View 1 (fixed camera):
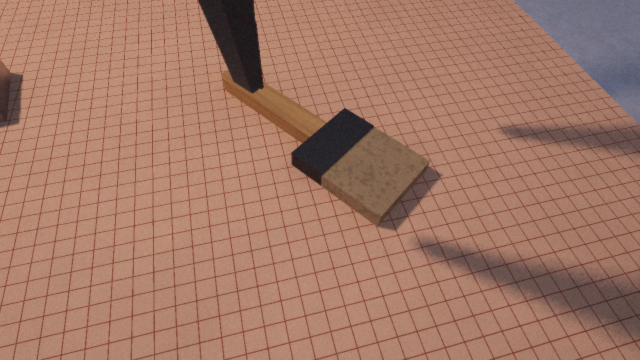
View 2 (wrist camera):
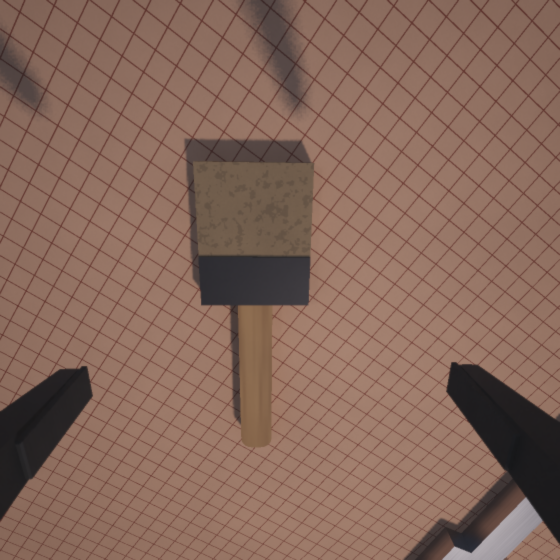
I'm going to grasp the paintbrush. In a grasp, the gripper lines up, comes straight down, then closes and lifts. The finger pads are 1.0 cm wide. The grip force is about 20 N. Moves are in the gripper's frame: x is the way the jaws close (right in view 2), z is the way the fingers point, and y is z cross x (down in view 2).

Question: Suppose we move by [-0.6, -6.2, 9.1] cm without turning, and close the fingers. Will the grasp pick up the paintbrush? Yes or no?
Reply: No

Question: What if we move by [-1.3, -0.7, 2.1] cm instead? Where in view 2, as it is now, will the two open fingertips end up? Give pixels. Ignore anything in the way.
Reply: [78, 327] and [386, 324]

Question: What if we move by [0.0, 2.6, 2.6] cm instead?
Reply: [134, 400] and [407, 396]
